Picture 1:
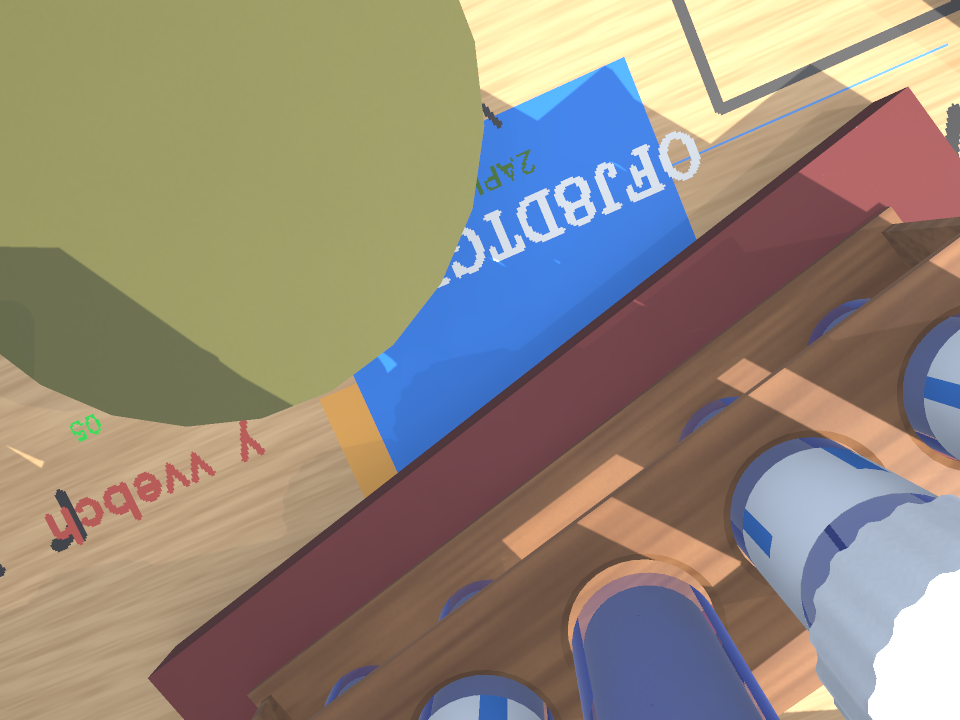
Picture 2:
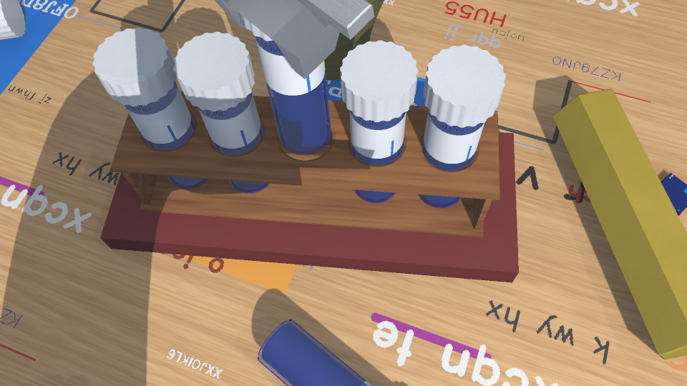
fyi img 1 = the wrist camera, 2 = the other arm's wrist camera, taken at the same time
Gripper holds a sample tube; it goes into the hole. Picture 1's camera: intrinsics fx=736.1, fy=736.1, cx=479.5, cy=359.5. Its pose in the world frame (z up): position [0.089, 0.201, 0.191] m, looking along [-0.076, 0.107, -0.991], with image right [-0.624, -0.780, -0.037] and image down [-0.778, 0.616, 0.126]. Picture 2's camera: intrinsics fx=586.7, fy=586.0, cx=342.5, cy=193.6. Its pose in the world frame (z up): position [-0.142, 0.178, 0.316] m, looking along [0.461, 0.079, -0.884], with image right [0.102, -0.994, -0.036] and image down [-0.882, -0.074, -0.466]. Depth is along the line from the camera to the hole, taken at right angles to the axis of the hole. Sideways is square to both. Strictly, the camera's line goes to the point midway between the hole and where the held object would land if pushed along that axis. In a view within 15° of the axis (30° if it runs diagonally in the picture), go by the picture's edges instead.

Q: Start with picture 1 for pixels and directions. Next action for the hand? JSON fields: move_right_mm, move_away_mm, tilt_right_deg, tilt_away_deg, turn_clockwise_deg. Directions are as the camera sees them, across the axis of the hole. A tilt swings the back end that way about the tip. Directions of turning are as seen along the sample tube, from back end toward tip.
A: {"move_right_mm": 0.1, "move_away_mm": -0.2, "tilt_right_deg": 0, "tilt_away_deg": 0, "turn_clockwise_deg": 0}
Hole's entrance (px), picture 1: (643, 633)
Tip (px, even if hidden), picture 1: (646, 641)
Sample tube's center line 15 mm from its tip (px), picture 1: (663, 688)
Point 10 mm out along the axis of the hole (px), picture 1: (654, 662)
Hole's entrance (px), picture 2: (306, 136)
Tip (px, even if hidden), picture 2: (305, 134)
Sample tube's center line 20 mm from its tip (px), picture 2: (301, 111)
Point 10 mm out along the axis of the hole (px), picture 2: (304, 125)
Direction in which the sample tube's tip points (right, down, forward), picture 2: [0.04, 0.47, 0.88]
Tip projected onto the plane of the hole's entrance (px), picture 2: (305, 137)
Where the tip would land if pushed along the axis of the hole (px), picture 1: (643, 634)

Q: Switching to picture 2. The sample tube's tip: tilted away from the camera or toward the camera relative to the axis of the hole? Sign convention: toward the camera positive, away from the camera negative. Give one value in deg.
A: 0.0
